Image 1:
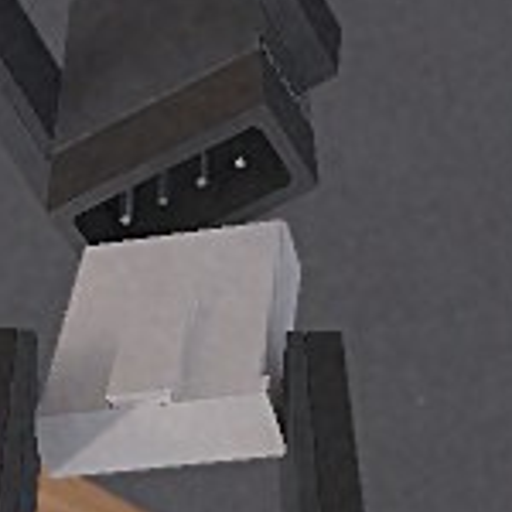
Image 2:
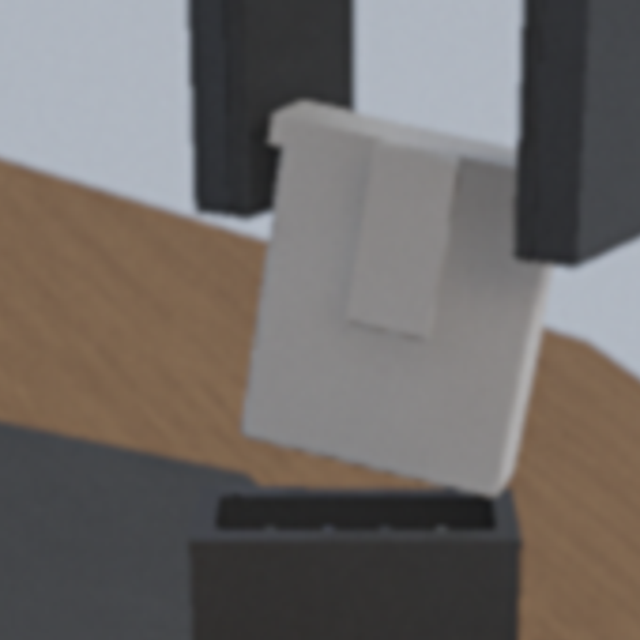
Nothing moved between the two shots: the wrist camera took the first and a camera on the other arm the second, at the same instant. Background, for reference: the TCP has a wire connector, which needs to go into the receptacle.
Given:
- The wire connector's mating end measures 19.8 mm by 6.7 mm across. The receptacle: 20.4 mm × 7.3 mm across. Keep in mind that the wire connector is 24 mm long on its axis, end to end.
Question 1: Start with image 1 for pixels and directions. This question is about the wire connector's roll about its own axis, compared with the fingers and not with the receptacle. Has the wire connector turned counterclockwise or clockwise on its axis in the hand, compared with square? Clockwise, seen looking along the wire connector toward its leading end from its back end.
Counterclockwise
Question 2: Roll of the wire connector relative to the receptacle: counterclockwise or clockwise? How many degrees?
15.2° clockwise
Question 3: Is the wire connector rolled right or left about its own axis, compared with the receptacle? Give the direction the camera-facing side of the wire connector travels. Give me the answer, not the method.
Right
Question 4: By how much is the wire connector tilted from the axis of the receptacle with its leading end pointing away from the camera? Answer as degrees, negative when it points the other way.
-4.7
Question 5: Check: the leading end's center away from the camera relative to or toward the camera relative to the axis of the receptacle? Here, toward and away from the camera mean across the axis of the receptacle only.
Away
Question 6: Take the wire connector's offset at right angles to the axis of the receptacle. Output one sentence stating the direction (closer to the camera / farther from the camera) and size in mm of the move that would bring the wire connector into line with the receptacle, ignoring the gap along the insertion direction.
Move it 4.8 mm closer to the camera.
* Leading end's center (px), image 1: [192, 258]
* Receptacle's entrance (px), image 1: [181, 200]
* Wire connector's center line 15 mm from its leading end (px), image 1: [169, 366]
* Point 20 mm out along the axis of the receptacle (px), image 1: [181, 328]
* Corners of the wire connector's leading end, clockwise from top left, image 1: [83, 245], [285, 217], [302, 272], [104, 298]
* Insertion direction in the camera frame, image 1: [-0.01, -0.58, 0.81]
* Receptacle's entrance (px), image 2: [356, 512]
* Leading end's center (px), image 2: [377, 455]
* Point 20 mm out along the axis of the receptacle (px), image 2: [356, 243]
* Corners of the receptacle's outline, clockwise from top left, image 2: [219, 494], [491, 494], [498, 531], [213, 530]
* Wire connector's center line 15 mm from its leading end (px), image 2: [411, 261]
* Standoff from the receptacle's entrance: 2.8 mm
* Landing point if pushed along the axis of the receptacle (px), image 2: [376, 490]
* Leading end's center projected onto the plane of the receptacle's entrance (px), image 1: [192, 242]
